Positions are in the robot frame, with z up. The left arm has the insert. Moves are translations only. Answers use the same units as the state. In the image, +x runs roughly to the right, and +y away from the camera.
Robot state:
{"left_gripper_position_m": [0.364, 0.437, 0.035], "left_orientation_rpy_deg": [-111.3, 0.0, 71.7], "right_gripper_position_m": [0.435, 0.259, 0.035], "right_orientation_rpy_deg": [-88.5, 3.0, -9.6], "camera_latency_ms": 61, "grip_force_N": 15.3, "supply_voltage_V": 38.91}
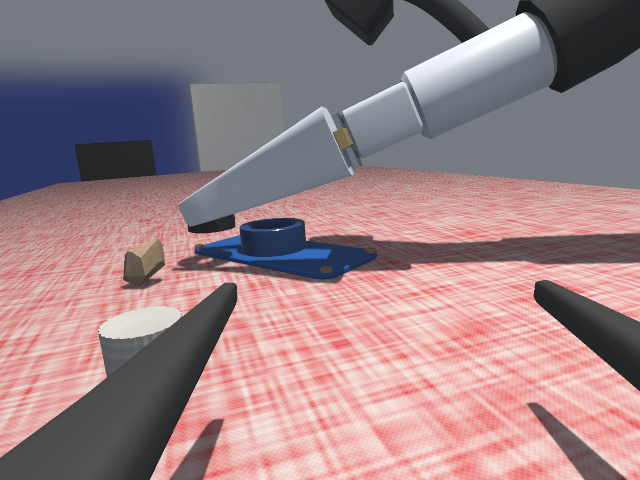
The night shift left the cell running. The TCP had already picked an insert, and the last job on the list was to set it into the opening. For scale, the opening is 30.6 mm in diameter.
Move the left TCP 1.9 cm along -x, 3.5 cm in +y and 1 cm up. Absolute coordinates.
[0.345, 0.472, 0.045]
